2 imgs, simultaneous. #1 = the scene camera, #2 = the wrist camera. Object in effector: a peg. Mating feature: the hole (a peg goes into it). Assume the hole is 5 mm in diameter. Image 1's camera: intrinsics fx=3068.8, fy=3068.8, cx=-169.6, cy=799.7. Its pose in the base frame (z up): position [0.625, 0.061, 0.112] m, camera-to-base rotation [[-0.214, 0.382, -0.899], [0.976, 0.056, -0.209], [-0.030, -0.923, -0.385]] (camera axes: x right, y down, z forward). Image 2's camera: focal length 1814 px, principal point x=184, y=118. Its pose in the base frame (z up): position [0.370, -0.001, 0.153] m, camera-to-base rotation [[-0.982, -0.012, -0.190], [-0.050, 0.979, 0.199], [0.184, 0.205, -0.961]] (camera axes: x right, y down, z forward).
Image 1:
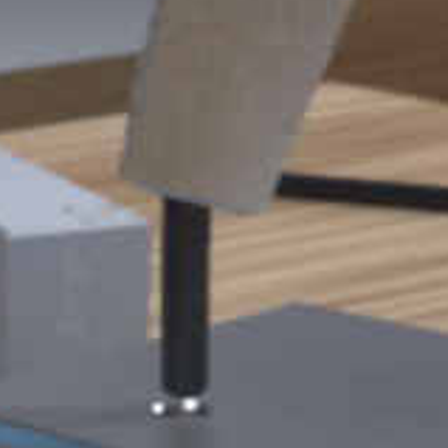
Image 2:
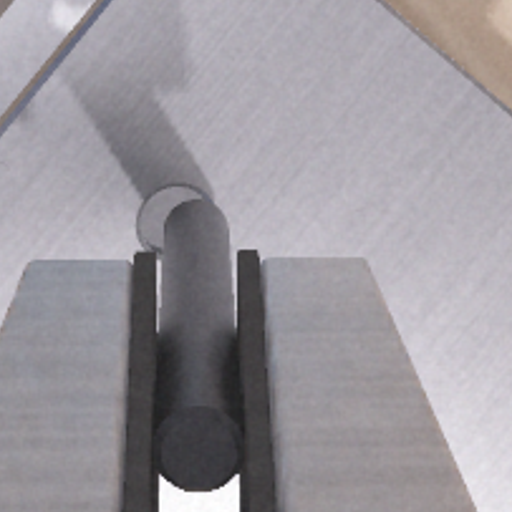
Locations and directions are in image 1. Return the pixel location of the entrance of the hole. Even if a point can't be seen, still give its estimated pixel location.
x=183, y=409
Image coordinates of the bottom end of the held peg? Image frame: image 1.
x=184, y=390
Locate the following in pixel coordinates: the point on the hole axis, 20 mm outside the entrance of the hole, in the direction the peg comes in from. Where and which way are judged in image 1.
x=186, y=195
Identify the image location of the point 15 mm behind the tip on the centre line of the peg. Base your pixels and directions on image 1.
x=185, y=240
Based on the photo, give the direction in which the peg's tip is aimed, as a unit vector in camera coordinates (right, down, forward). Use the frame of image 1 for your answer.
[0.05, 0.83, 0.55]
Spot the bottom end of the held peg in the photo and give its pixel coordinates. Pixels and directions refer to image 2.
x=196, y=229
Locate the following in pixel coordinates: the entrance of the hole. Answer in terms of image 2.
x=177, y=223
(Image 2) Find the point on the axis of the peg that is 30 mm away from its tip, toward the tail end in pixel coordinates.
x=198, y=387
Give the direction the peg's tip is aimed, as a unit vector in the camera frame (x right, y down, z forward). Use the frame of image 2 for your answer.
[0.00, -0.22, 0.98]
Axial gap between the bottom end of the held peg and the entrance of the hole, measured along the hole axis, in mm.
2 mm
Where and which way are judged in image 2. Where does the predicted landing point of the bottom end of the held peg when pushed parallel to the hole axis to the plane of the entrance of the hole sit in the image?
x=191, y=223
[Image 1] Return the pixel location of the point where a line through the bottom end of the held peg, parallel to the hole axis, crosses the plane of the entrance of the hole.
x=184, y=406
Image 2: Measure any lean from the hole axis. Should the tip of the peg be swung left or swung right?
It should be swung left.
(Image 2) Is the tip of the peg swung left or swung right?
It's swung right.
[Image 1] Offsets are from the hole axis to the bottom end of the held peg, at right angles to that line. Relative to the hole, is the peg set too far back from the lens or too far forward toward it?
Too far back from the lens, 1 mm.
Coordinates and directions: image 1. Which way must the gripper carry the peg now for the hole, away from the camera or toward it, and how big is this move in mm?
Toward the camera, 1 mm.
